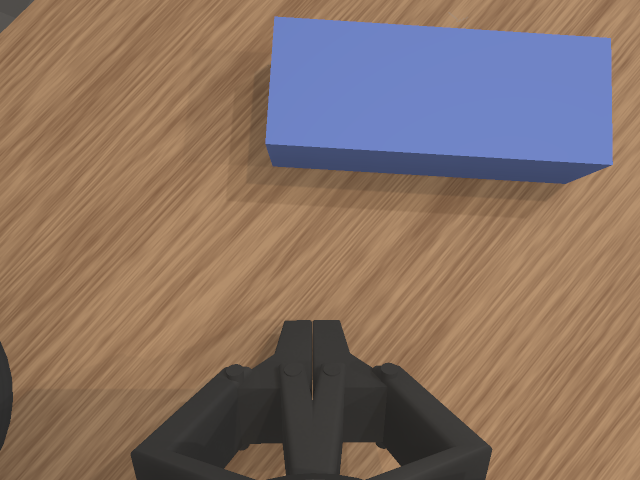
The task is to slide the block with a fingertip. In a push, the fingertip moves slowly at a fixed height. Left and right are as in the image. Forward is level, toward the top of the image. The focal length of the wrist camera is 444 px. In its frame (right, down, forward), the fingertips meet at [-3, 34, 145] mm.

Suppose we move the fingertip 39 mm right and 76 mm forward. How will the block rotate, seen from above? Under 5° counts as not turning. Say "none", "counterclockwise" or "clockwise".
none

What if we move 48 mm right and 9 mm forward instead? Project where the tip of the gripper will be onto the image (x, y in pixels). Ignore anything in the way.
[456, 316]

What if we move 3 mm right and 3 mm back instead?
[321, 354]
